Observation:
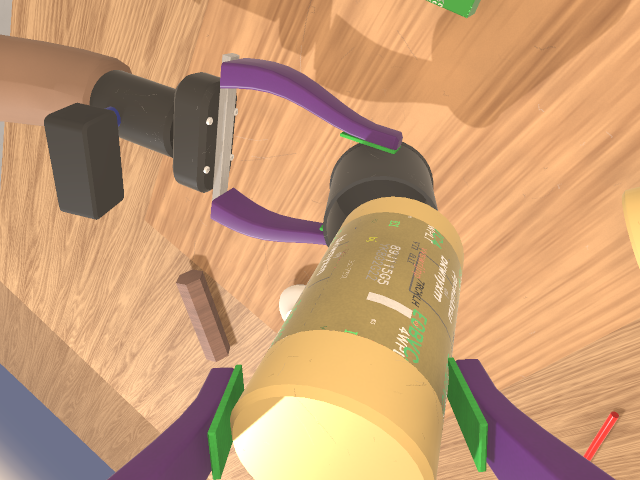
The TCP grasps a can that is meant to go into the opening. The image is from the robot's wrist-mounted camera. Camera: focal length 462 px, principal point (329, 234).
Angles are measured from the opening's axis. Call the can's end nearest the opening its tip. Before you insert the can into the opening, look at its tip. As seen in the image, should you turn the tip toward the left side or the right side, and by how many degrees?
The left side, 12 degrees
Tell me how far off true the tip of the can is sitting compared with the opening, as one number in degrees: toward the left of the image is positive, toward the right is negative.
-12°
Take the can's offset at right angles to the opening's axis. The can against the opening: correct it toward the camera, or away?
away
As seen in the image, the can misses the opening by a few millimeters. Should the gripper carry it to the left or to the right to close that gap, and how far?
To the left, 9 mm
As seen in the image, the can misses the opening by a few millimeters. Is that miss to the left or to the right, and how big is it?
To the right, 9 mm
